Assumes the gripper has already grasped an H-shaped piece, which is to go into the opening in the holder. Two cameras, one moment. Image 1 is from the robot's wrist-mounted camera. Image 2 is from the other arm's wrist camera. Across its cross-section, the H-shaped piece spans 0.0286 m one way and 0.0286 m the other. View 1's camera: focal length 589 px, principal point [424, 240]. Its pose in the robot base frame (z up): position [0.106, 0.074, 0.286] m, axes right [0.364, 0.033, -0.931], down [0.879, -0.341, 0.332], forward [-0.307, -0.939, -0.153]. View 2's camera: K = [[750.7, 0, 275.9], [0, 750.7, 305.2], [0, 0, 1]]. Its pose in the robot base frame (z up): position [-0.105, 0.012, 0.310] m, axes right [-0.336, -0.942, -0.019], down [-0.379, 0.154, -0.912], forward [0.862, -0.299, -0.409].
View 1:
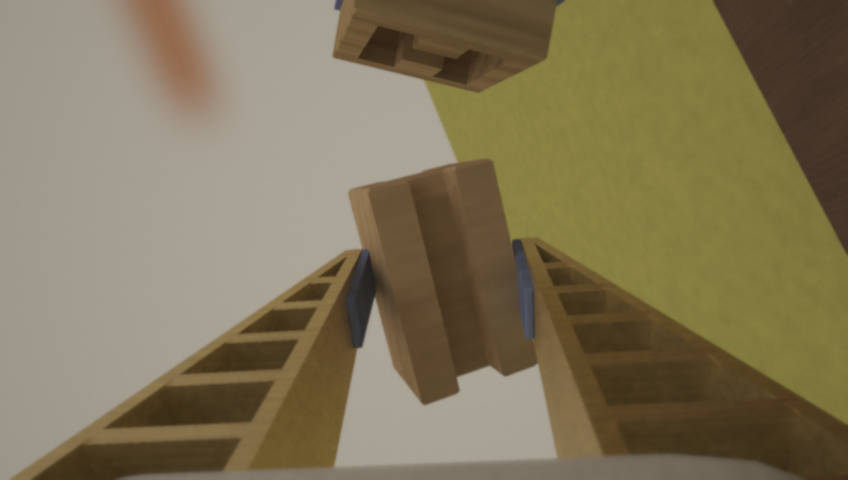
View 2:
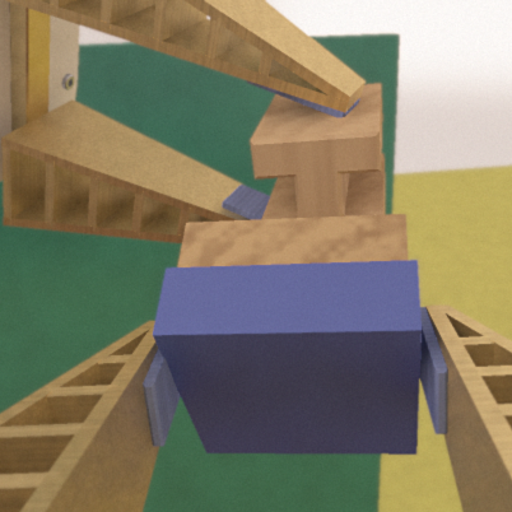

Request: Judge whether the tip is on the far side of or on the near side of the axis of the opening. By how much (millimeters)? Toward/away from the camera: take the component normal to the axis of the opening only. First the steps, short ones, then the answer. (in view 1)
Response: View 1: tip at [414, 174], opening at [428, 59]
View 2: tip at [318, 198], opening at [305, 285]
Let g be the gap along the axis, d the offset away from view 1's camera, and s the offset to the right in view 1
s ≈ 1.4 mm
In view 1 it looks 26.2 mm out along the axis: 0.96 g + 0.26 d = 26.2
In view 2 it looks 1.9 mm across the axis (right is positive): 1.0 d - 0.08 s = 1.9
Solving: g = 26.7 mm, d = 2.0 mm
Answer: 2.0 mm to the far side

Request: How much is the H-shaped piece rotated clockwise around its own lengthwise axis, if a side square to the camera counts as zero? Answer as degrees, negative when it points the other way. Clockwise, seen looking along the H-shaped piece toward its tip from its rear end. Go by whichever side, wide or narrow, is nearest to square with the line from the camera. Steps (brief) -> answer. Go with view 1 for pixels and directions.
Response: Across its tip, its midline runs from [359, 188] to [466, 161]
Square to the camera, that would run from [358, 188] to [469, 161]
So it's rolled about 15° clockwise
Answer: 15

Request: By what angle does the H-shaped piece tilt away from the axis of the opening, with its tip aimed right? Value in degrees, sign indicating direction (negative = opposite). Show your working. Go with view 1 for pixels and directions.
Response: Tip at [414, 174]
30 mm back along its center line: [443, 295]
If it were straight, that would be at [392, 299]
The difference has a component of 50.2 px right
At about 4.16 px/mm, that's 50.2 / 4.16 = 12.1 mm
Its rear end leans asin(12.1 / 30) = 24° that way, so its tip points left
Answer: -24

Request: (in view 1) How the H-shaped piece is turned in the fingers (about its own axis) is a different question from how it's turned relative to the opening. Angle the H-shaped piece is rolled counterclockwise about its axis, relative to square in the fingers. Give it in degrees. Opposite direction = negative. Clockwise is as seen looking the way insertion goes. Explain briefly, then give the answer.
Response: Across its tip, its midline runs from [359, 188] to [466, 161]
Square in the fingers, that would run from [359, 188] to [469, 161]
So it's rolled about 20° clockwise
Answer: -20

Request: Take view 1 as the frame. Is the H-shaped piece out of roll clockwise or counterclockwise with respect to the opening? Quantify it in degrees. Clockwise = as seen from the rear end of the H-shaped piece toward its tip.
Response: 1° clockwise

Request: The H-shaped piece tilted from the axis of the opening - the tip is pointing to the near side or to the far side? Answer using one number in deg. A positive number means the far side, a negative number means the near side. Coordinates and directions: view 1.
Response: -6

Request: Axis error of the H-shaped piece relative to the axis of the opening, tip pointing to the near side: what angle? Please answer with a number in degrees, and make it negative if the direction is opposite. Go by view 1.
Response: 6
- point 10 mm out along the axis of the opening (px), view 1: [420, 102]
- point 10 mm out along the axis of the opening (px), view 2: [307, 248]
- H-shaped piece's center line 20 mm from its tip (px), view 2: [325, 170]
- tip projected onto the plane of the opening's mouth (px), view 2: [314, 290]
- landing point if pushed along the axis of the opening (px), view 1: [433, 62]

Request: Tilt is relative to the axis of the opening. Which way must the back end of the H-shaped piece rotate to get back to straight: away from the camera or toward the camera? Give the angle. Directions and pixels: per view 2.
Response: Toward the camera, 24°

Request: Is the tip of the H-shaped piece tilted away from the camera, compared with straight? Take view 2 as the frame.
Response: No
